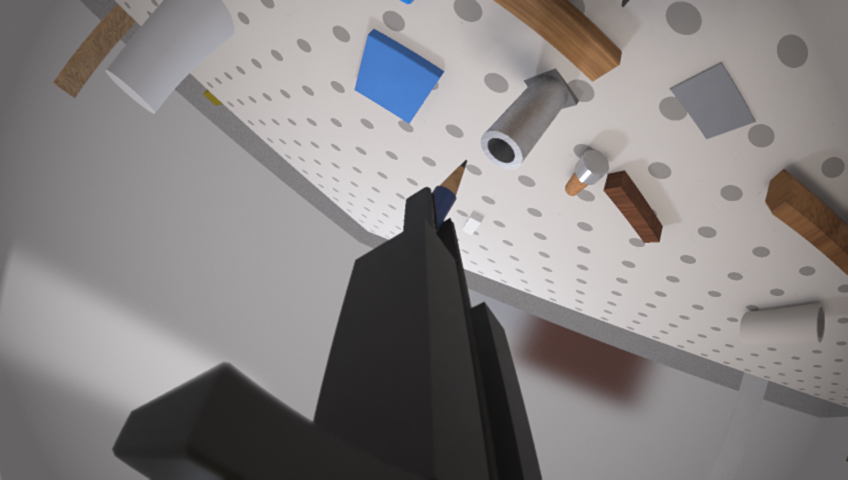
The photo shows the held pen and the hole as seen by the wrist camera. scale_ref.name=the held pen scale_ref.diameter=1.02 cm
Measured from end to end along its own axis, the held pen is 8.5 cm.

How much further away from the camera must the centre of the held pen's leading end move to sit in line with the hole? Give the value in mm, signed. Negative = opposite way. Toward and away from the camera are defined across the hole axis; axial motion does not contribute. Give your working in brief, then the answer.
Leading end at (466, 160), hole at (500, 150)
Gap along the axis ≈ 12.2 mm
Pushed straight in, it lands at (481, 144)
Its miss has a component of 8.1 px farther from the camera
Scale that way ≈ 1.37 px/mm
Offset = 8.1 / 1.37 = 5.9 mm
=> -5.9

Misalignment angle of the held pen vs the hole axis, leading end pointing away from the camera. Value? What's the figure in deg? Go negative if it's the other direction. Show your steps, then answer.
If it were straight, the held pen would be seen about 56° from end-on
It's seen about 58° from end-on
Its back end leans 58 - 56 = 2° farther from the camera, so its leading end points closer to the camera
=> -2

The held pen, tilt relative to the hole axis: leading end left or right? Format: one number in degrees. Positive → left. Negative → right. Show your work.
Leading end at (466, 160)
20 mm back along its center line: (444, 195)
If it were straight, that would be at (439, 190)
The difference has a component of 7.0 px right
At about 2.44 px/mm, that's 7.0 / 2.44 = 2.9 mm
Its back end leans asin(2.9 / 20) = 8° that way, so its leading end points left
=> 8

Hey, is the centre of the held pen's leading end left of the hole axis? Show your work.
Leading end at (466, 160), hole at (500, 150)
Gap along the axis ≈ 12.2 mm
Pushed straight in, it lands at (481, 144)
Its miss has a component of 19.3 px left
Scale that way ≈ 2.23 px/mm
Offset = 19.3 / 2.23 = 8.7 mm
=> Yes

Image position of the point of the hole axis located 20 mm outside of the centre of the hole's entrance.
(477, 179)

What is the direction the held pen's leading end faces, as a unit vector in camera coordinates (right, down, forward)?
[0.50, -0.82, 0.27]
